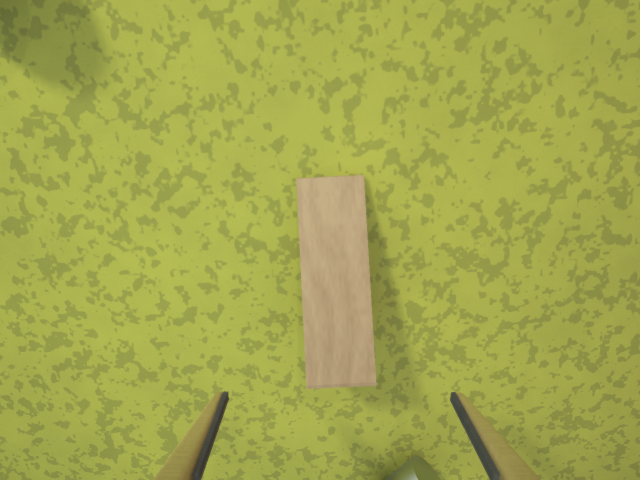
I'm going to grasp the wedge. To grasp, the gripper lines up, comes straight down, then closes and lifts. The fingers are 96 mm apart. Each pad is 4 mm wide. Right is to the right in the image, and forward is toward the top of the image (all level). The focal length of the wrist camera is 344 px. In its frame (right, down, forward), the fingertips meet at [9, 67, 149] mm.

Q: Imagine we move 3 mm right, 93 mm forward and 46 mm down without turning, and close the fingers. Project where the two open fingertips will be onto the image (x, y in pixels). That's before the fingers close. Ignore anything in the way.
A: [244, 167] and [442, 169]

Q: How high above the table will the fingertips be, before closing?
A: 10 mm

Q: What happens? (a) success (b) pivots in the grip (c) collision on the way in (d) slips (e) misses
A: e

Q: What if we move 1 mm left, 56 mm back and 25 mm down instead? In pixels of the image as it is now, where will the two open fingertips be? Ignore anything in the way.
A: [245, 448] and [420, 448]

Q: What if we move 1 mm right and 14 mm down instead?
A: [238, 373] and [441, 374]
